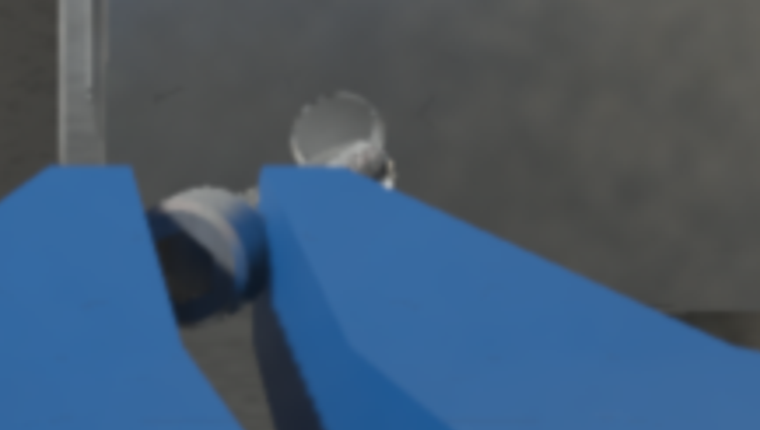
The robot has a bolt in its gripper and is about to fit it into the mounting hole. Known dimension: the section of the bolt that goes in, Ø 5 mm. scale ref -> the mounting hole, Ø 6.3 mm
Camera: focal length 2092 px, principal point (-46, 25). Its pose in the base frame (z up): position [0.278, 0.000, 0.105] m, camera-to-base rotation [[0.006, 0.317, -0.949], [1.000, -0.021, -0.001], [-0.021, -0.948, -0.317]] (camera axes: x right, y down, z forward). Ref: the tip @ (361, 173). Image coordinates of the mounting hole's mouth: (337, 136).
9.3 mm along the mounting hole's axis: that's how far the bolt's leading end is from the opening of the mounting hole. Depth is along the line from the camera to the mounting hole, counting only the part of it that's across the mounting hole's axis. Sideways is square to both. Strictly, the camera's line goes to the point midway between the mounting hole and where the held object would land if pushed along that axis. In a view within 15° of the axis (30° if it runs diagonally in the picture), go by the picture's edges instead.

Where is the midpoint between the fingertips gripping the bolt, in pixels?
(191, 252)

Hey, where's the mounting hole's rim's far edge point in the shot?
(354, 170)

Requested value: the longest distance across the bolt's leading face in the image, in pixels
68 px

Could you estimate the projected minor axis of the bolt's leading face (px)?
62 px

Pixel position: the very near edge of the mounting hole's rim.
(320, 102)

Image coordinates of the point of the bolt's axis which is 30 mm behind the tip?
(199, 257)

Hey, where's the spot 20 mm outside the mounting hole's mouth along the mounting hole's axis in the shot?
(391, 245)

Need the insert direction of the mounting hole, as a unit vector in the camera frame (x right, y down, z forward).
[-0.01, -0.32, 0.95]

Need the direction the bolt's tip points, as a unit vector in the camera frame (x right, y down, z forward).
[0.49, -0.11, 0.86]

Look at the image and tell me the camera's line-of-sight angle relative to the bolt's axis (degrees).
21°

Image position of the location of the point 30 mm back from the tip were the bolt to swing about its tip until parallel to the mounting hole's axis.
(459, 370)

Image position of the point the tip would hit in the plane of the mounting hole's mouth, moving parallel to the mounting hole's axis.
(338, 126)

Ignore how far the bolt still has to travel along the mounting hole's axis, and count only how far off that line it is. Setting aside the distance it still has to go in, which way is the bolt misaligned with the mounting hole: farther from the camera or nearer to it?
Nearer

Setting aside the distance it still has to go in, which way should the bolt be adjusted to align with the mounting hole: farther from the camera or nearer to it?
Farther

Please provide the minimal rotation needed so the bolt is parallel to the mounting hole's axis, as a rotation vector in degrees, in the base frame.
[0, 11, 30]

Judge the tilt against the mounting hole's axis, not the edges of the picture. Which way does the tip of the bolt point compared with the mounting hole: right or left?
Right

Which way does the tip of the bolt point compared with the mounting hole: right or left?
Right

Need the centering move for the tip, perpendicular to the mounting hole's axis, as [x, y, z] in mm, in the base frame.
[0.0, 0.0, -0.8]

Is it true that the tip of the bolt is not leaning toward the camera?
Yes

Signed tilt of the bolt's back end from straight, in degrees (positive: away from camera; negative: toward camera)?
-24°

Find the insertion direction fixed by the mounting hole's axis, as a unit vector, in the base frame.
[-1.00, 0.00, 0.00]
